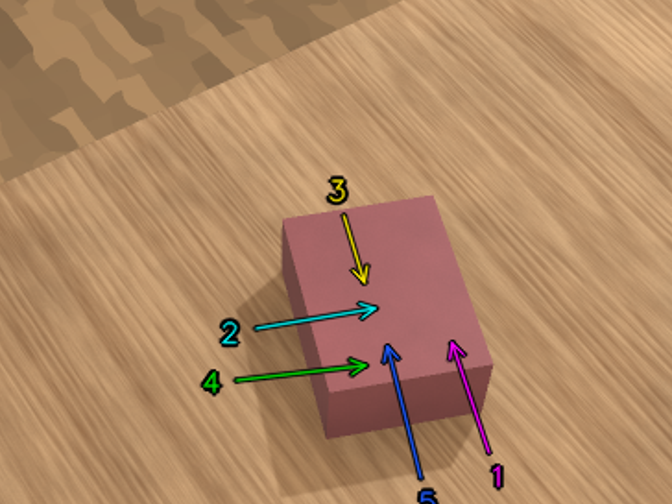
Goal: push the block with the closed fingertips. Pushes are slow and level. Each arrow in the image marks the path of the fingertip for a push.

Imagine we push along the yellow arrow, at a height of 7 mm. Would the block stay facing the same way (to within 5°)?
Yes
